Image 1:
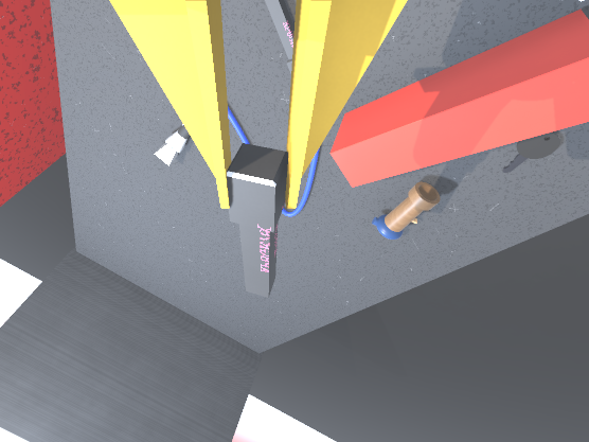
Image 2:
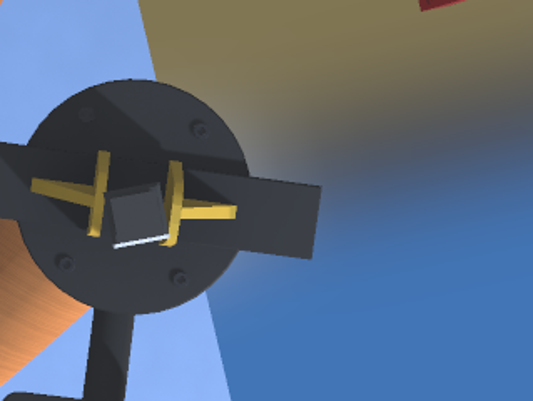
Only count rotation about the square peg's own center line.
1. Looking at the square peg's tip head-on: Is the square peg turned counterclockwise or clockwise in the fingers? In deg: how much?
Counterclockwise, 18 degrees
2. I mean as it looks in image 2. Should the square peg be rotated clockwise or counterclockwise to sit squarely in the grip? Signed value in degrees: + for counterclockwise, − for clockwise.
-18
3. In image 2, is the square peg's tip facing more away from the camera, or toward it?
Toward
